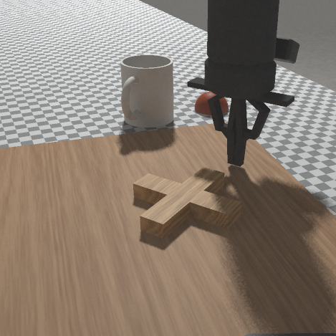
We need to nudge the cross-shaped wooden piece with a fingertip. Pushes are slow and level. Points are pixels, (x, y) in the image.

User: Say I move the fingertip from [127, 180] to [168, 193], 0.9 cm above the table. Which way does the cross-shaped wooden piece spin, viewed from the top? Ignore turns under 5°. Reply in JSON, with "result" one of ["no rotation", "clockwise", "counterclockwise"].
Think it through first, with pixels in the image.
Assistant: In the image, it goes mostly right.
The center of mass is at [185, 199].
The push's line passes through the center of mass.
Pushing right, through the center of mass, slides it with almost no turn.
Answer: {"result": "no rotation"}
